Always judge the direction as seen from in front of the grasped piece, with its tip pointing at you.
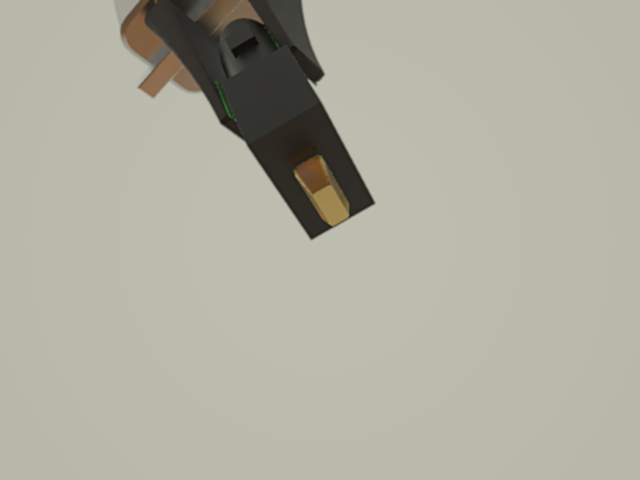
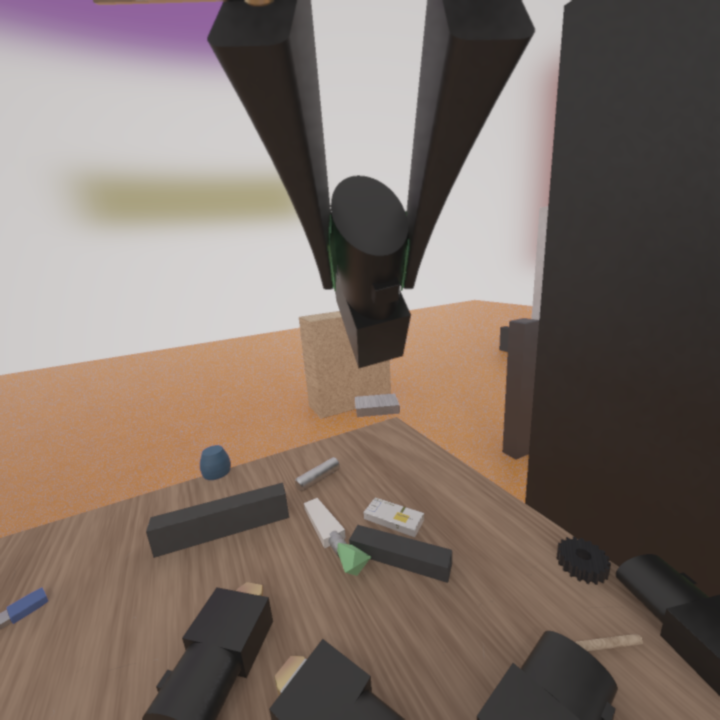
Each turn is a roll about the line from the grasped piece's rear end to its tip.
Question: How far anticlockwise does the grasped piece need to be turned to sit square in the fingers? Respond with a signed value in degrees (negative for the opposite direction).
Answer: 18
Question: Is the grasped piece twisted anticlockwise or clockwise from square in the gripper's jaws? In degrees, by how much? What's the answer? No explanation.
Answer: 18° clockwise
